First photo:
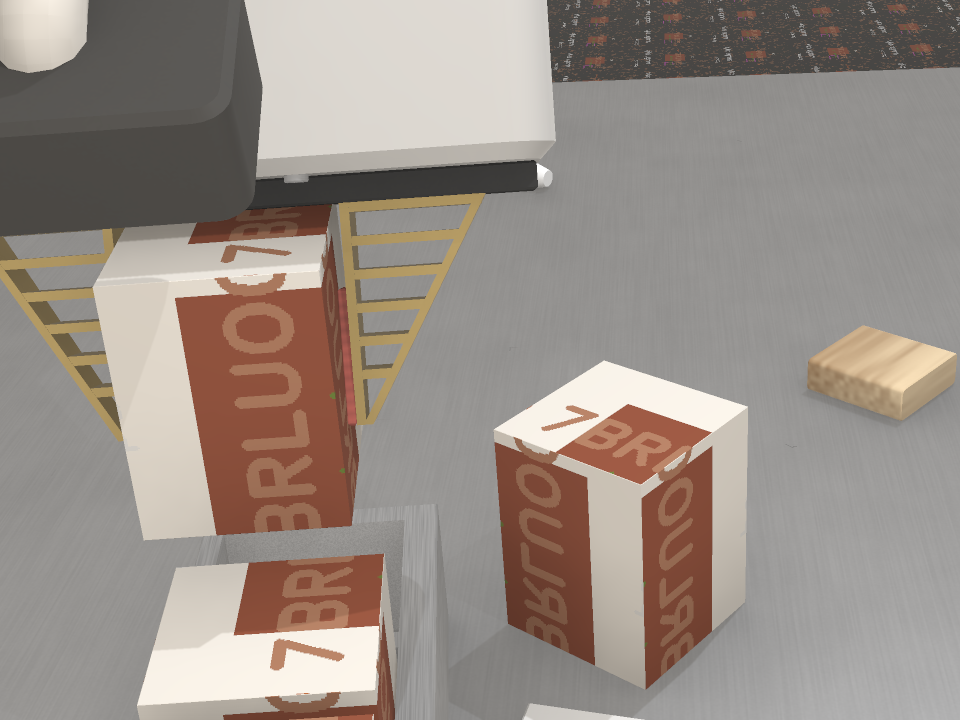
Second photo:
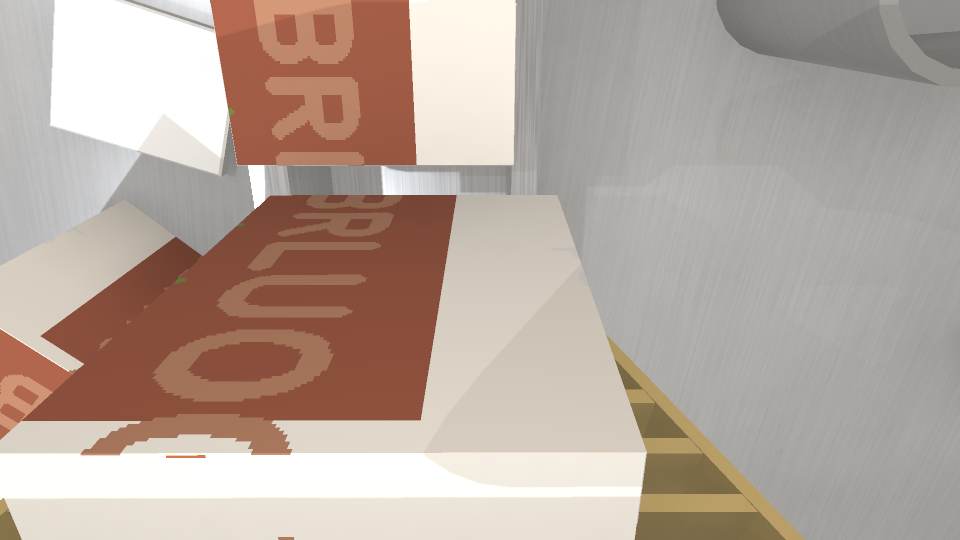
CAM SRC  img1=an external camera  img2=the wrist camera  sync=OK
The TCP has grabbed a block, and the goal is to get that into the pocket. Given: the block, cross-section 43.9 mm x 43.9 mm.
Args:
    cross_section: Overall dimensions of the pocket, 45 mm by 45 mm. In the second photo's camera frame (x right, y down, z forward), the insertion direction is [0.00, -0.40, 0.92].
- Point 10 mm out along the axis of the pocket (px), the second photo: (398, 288)
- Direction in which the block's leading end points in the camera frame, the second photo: [0.00, -0.41, 0.91]
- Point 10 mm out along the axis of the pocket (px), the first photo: (301, 543)
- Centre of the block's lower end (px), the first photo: (259, 479)
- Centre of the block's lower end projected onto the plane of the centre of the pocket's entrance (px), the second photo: (435, 254)
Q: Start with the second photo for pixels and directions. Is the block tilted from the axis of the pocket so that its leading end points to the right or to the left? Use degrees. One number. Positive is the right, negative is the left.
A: -0.3
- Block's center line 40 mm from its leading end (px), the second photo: (383, 499)
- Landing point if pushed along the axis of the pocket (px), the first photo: (277, 589)
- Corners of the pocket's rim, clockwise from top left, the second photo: (286, 165), (511, 165), (508, 359), (312, 359)
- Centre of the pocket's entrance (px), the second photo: (405, 269)
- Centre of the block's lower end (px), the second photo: (420, 321)
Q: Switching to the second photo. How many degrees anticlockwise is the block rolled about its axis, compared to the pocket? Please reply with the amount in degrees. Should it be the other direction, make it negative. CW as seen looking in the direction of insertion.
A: 0.0
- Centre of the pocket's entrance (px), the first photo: (306, 579)
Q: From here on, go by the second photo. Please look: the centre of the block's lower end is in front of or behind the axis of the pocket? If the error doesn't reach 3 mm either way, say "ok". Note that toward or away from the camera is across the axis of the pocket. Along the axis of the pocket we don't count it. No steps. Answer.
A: In front
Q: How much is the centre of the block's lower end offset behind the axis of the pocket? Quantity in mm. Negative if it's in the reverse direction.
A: -5.0
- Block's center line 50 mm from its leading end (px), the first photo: (227, 273)
